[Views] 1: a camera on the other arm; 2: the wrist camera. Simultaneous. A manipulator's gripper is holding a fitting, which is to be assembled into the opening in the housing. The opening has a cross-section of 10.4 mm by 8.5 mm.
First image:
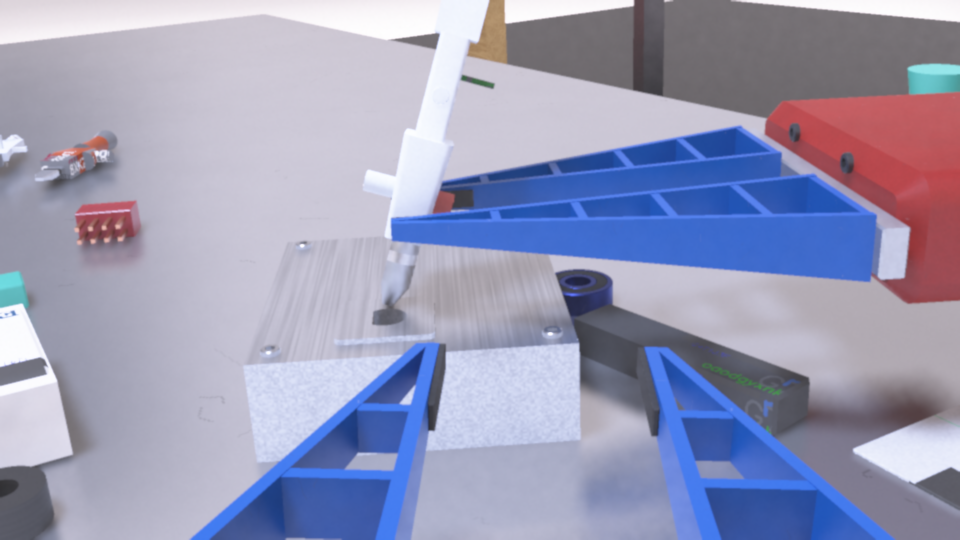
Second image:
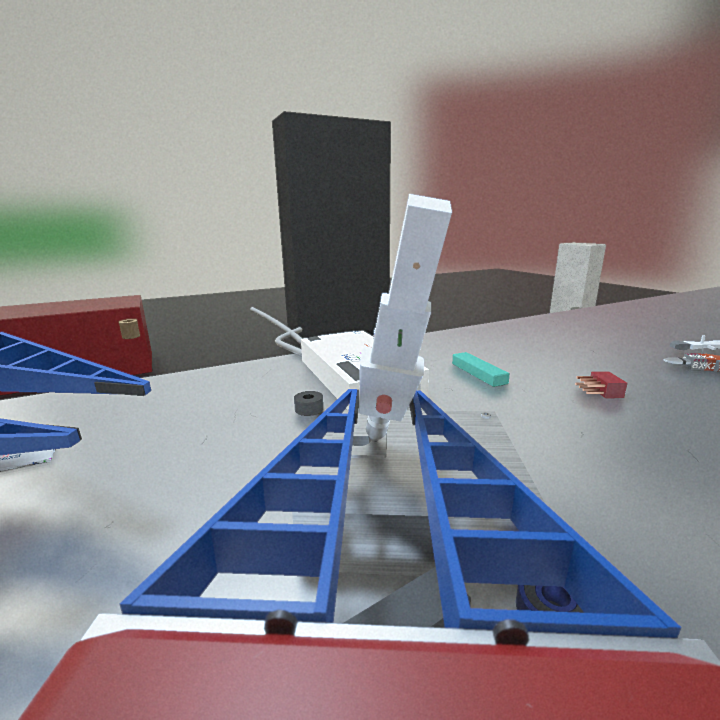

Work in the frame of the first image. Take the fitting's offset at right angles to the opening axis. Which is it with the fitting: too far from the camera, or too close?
Too far from the camera, 7 mm.
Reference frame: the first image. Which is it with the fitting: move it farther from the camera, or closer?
Move it closer to the camera, 7 mm.
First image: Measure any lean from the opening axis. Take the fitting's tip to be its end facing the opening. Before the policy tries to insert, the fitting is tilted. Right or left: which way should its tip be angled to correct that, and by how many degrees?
Right, 19 degrees
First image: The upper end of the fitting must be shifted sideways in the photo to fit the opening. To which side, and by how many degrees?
Left, 19°
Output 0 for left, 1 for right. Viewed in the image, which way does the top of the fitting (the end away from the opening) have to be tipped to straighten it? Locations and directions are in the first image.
0
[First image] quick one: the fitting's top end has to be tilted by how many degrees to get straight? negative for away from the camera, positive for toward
+9°
